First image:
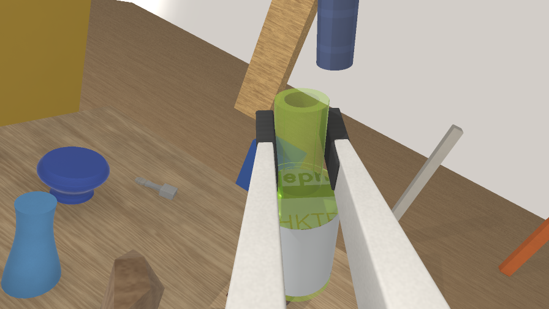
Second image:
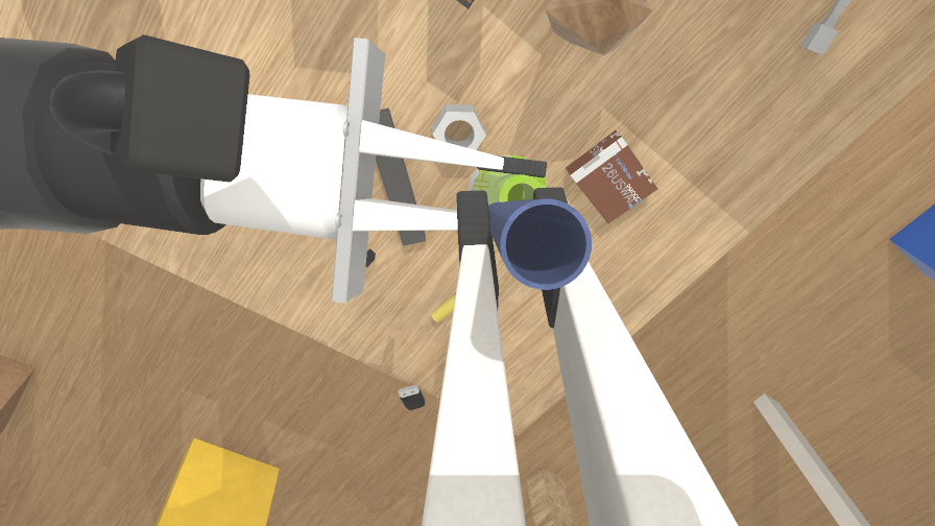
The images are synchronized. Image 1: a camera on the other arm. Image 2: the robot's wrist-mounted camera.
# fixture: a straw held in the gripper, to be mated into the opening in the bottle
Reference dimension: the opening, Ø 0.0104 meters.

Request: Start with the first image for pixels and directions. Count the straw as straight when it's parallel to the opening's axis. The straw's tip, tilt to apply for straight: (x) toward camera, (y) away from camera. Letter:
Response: x
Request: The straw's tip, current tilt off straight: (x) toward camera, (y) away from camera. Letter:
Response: y
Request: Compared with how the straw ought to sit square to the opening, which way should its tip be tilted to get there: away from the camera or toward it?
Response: Toward it
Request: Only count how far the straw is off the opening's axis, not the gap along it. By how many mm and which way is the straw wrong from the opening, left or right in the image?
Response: 8.0 mm right
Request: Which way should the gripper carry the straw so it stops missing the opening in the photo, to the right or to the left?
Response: It should carry it to the left.
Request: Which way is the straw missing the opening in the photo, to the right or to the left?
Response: It's missing it to the right.
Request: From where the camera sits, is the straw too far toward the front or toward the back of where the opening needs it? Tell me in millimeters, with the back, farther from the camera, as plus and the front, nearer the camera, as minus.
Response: -8.0 mm
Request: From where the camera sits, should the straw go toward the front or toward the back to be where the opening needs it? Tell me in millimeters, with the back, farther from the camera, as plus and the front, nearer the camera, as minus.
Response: +8.0 mm
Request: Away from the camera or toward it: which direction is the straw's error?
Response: Toward the camera.
